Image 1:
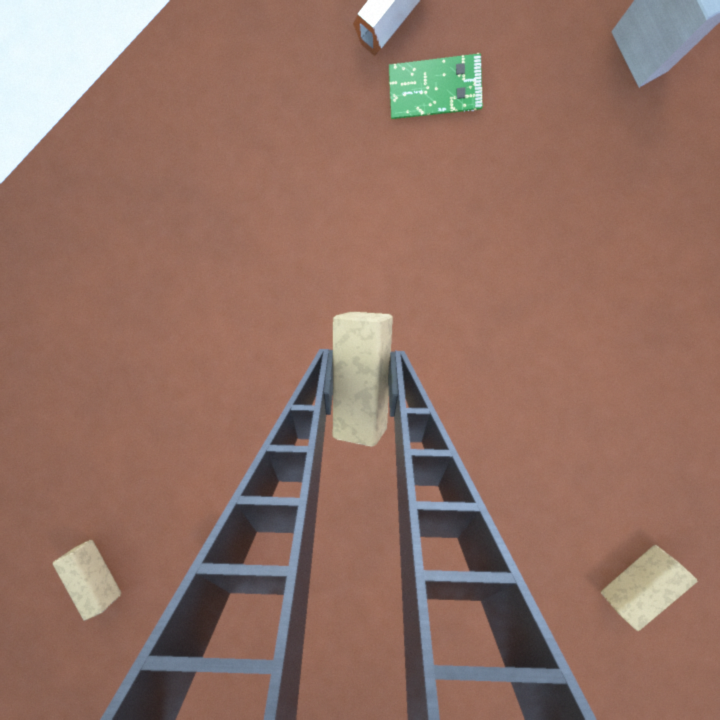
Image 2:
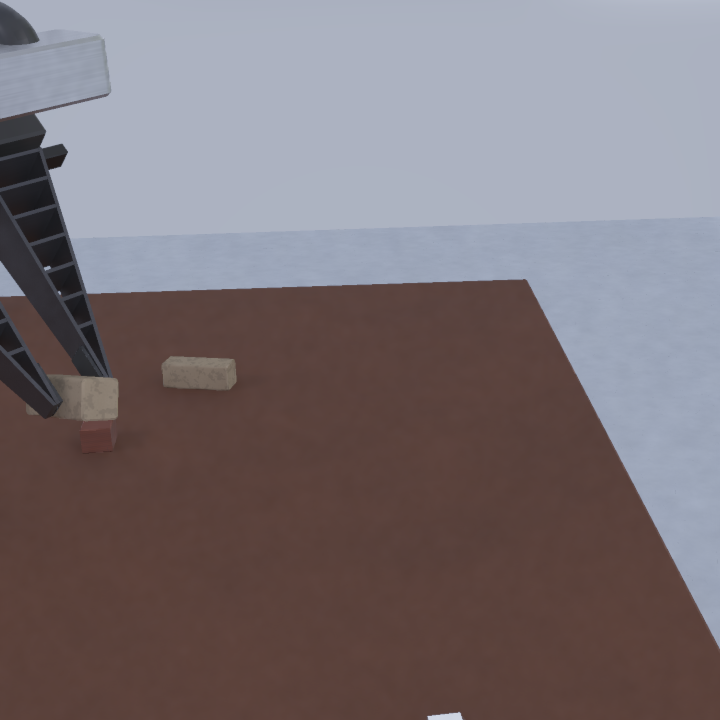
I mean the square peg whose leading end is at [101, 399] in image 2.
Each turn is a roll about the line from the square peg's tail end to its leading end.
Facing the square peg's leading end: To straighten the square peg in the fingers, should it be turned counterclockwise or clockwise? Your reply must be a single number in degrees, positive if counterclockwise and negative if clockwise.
+20
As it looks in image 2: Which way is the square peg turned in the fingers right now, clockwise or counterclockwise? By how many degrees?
Clockwise, 20°
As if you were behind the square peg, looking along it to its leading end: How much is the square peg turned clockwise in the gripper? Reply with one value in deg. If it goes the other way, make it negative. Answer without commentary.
-20
